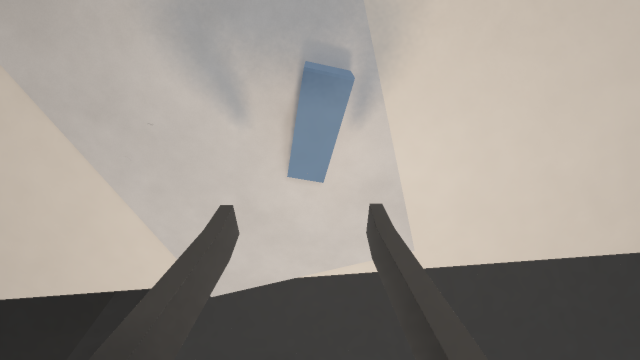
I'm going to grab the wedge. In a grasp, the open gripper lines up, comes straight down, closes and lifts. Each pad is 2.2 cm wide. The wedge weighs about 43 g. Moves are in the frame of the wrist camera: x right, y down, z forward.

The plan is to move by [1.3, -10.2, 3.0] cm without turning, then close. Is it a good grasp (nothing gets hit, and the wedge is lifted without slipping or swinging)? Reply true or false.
true

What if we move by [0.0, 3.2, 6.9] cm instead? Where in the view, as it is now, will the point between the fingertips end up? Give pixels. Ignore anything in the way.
[307, 245]

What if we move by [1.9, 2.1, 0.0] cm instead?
[334, 254]

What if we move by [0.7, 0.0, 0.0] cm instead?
[313, 219]

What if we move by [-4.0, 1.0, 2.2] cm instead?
[243, 229]
